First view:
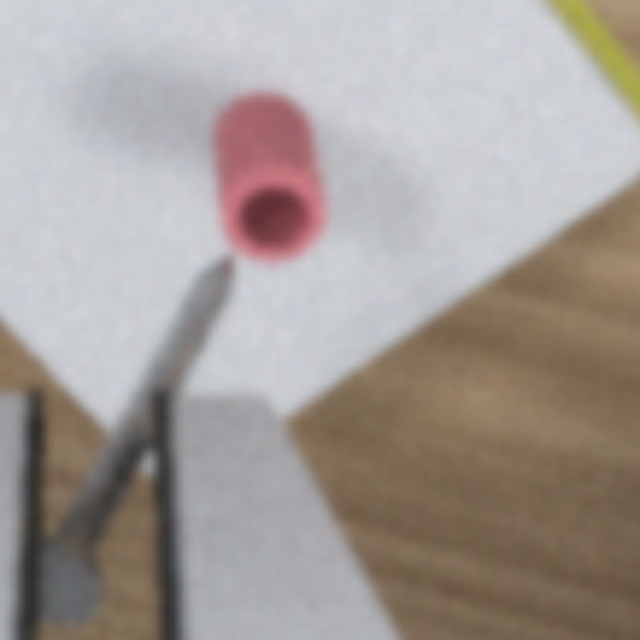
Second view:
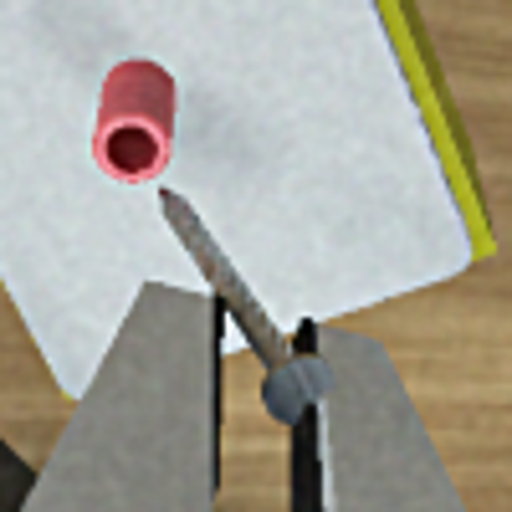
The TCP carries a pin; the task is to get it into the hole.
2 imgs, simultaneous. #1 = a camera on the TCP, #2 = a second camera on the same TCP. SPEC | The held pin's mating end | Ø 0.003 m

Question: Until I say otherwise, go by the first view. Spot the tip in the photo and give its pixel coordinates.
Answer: (231, 254)
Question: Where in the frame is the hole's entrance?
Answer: (273, 217)
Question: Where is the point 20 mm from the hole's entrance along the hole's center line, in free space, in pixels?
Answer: (291, 346)
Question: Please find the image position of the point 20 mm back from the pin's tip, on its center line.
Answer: (149, 405)
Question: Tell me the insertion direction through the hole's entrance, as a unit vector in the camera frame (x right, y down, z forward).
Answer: [0.00, -0.45, 0.89]
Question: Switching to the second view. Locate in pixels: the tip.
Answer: (161, 188)
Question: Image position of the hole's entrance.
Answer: (131, 149)
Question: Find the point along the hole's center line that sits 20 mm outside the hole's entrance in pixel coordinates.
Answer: (119, 241)
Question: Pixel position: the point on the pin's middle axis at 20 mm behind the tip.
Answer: (224, 280)
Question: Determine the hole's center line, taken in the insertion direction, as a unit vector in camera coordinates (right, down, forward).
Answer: [0.00, -0.45, 0.89]
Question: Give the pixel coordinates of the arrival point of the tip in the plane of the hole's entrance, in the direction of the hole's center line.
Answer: (164, 160)
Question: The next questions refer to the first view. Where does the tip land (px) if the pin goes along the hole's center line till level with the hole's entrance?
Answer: (227, 215)
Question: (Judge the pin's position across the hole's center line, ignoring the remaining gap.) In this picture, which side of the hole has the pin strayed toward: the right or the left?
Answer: It has strayed toward the left.
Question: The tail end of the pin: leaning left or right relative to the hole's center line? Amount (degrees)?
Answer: Left, 19.9 degrees
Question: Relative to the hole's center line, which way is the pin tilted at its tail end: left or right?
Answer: Left
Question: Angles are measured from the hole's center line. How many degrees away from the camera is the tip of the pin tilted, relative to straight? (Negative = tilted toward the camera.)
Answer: -3.2°
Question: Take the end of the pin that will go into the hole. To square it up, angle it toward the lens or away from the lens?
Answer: Away from the lens
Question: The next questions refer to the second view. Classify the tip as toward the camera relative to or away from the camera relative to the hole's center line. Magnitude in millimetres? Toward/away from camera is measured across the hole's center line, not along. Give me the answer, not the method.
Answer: Away, 0.8 mm
